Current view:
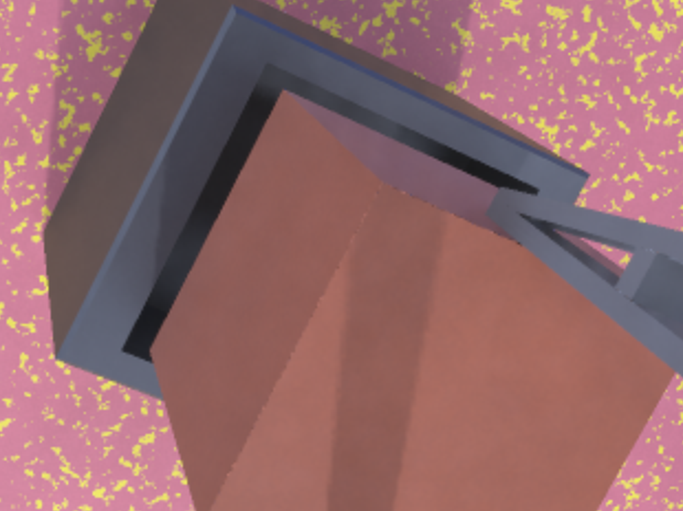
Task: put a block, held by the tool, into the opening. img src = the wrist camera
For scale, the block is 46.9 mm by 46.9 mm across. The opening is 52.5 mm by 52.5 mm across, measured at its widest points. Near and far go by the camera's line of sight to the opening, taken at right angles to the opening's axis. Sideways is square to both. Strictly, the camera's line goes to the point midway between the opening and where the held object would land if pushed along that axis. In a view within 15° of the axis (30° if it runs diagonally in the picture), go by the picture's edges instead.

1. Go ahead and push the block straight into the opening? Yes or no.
Yes. It's lined up and straight, so push it straight in.

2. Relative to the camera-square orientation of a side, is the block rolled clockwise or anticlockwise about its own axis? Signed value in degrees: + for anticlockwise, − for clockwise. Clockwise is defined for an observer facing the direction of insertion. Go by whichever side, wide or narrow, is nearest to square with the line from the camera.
27

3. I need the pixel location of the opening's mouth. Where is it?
(333, 268)

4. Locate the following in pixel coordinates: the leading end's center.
(342, 275)

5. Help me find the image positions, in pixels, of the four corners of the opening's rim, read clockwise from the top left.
(267, 62), (540, 189), (394, 458), (120, 350)

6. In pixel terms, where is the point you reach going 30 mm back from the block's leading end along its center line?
(421, 379)

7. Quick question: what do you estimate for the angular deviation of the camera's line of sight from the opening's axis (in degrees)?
31°

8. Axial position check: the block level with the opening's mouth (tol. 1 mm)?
no

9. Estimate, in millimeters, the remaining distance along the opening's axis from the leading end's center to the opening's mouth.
3.1 mm

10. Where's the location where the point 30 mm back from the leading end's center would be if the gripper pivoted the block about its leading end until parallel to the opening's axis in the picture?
(420, 378)

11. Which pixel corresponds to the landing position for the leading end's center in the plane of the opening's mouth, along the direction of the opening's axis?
(336, 266)
